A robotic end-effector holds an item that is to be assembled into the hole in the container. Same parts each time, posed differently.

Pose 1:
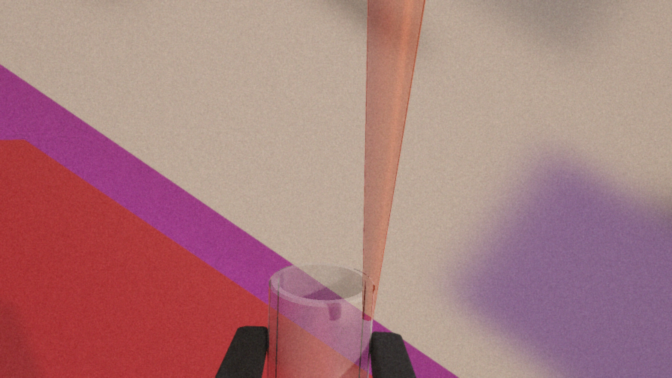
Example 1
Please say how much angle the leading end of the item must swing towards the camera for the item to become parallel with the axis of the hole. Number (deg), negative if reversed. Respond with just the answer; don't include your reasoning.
6.2

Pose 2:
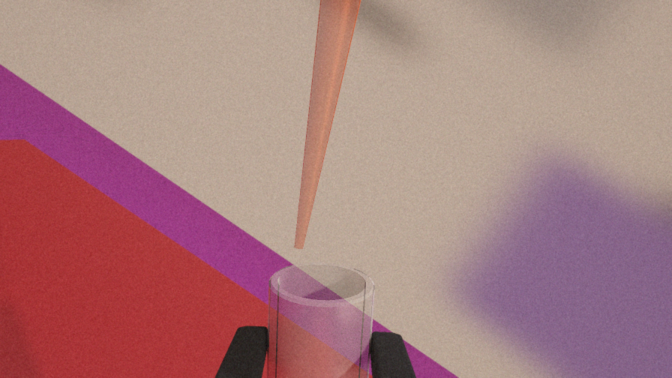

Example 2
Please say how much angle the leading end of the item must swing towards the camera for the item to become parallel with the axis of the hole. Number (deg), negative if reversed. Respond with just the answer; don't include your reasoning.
-4.2

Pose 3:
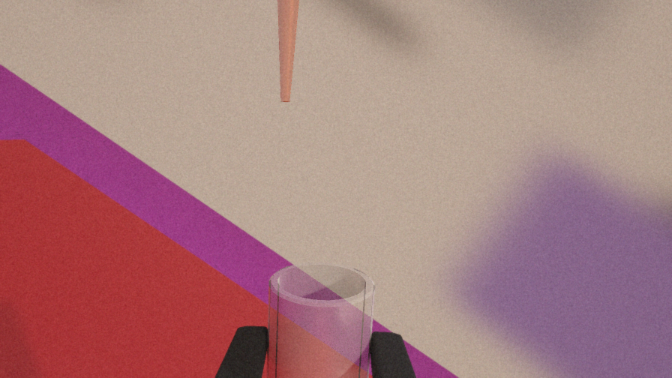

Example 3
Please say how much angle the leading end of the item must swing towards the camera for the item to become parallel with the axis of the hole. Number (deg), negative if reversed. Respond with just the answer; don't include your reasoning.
0.0

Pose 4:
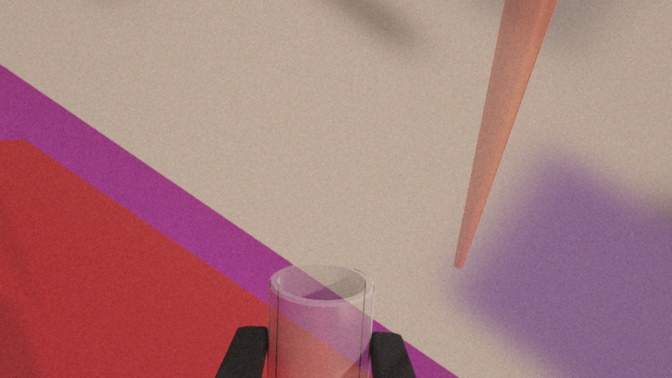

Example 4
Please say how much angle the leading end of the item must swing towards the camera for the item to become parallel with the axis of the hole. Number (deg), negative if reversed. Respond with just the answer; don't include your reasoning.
9.7
